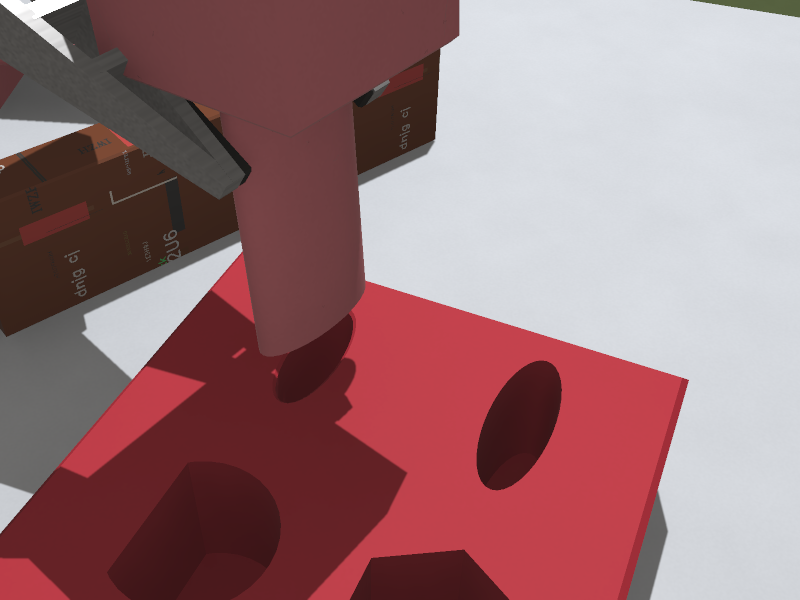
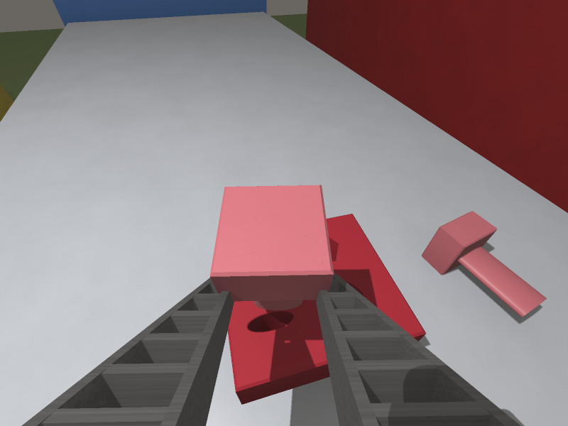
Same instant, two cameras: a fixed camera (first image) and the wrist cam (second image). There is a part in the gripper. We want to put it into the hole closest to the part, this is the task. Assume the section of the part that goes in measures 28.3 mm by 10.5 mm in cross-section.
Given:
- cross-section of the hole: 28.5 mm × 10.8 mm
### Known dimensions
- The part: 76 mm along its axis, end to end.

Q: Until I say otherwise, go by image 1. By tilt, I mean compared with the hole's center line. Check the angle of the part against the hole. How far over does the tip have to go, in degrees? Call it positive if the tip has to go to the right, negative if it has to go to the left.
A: -3°
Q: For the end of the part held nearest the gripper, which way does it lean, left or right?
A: left
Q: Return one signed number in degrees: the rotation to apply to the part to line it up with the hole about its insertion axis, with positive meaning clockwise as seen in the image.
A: -14
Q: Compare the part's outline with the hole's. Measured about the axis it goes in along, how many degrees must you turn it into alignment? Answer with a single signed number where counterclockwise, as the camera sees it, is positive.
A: +14 degrees
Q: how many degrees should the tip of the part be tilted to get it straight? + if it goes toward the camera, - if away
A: -5°
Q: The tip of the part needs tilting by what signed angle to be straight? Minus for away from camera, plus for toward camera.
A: -5°
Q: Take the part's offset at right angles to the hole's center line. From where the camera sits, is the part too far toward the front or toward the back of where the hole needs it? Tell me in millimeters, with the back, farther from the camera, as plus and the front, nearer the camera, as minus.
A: -6.3 mm
